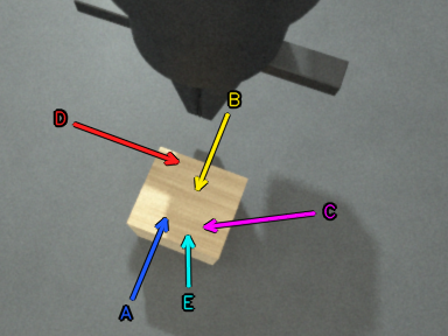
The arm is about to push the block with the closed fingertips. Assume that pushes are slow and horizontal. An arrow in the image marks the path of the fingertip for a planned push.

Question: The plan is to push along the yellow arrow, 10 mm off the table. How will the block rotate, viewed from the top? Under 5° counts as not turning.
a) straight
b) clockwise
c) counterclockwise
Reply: a
